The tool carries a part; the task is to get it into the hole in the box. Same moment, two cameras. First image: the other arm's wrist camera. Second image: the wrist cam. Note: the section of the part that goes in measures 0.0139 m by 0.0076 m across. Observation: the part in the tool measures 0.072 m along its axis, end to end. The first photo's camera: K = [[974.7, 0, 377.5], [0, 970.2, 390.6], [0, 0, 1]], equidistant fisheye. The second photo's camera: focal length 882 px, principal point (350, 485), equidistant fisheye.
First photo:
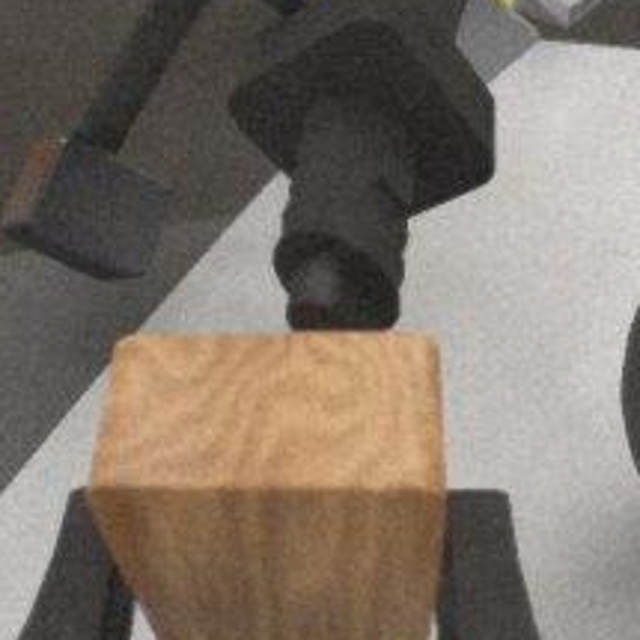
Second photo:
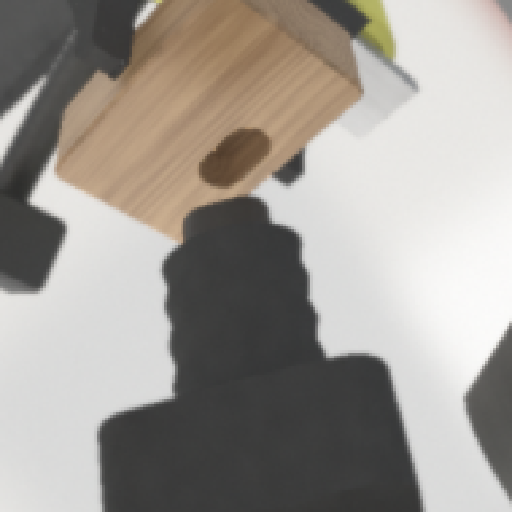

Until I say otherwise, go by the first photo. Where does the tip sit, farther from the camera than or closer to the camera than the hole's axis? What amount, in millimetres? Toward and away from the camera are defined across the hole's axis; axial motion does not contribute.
1.7 mm farther
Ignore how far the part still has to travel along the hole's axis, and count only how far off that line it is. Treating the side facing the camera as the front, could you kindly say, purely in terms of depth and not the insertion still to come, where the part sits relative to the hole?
Behind it
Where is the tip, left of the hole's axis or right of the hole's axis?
left
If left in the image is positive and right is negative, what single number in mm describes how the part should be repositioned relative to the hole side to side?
-4.1 mm
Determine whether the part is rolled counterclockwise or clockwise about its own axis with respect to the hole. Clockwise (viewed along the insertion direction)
clockwise
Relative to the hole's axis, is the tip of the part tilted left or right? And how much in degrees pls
5.3 degrees left
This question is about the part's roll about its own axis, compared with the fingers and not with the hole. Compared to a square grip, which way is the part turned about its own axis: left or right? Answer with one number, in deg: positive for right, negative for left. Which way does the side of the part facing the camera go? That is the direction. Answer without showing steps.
9.2
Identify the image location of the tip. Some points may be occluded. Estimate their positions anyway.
(329, 335)
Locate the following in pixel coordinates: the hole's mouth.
(360, 457)
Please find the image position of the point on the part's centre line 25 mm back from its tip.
(351, 205)
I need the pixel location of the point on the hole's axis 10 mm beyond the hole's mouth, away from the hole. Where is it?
(361, 387)
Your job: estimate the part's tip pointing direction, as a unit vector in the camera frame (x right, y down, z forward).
[-0.09, 0.79, -0.60]
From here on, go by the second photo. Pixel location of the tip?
(225, 216)
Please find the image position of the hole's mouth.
(234, 158)
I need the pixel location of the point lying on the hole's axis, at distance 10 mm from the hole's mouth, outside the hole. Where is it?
(236, 195)
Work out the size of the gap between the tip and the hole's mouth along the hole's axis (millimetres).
19.4
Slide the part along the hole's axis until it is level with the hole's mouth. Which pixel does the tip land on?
(222, 141)
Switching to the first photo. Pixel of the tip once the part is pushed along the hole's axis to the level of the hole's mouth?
(324, 464)
